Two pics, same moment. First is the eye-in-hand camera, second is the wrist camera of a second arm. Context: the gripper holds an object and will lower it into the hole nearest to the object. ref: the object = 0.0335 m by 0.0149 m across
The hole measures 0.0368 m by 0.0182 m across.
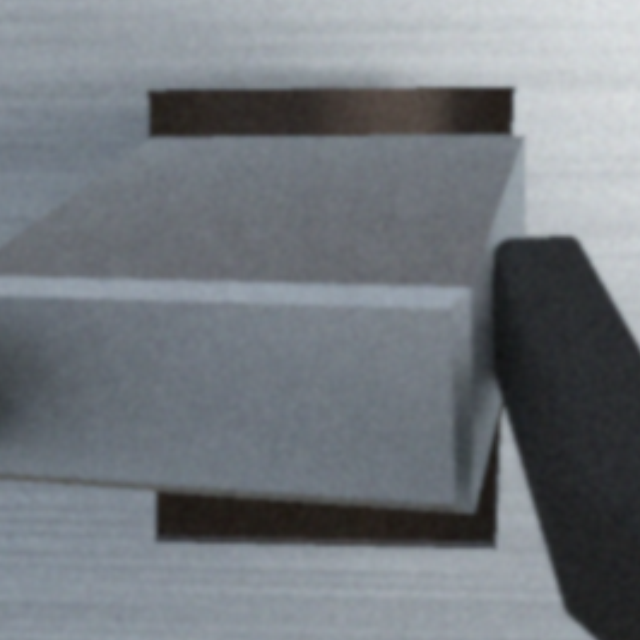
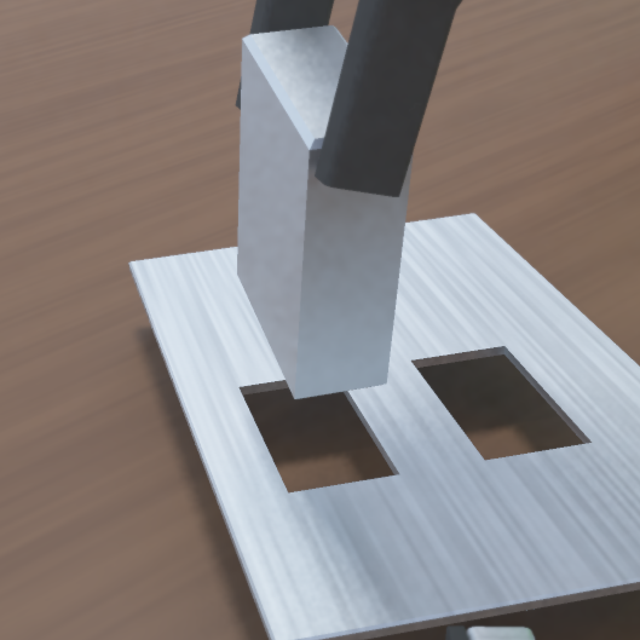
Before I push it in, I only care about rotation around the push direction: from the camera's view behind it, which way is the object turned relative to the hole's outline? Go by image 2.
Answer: Counterclockwise
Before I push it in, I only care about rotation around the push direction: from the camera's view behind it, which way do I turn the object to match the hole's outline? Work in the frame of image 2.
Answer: Clockwise
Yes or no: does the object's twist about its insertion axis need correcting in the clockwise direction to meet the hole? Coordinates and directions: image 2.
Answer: Yes
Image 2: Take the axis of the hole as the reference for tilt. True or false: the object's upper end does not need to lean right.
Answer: true
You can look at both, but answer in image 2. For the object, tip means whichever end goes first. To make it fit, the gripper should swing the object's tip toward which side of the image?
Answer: Right
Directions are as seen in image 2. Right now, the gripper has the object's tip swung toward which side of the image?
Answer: Left
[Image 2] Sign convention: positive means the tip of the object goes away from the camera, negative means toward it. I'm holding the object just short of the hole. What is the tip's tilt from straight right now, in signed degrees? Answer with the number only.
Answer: 12.3
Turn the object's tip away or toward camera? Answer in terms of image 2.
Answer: toward
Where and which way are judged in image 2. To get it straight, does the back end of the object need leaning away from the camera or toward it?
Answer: Away from the camera
